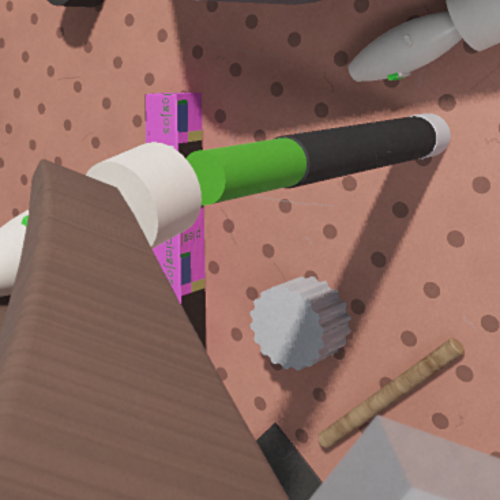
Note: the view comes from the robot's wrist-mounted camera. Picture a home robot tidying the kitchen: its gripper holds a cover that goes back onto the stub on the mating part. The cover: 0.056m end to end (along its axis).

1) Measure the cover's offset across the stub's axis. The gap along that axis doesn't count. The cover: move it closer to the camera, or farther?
Closer
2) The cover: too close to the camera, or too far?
Too far
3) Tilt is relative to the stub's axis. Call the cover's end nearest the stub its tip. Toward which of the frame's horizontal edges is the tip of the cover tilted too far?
Toward the top edge
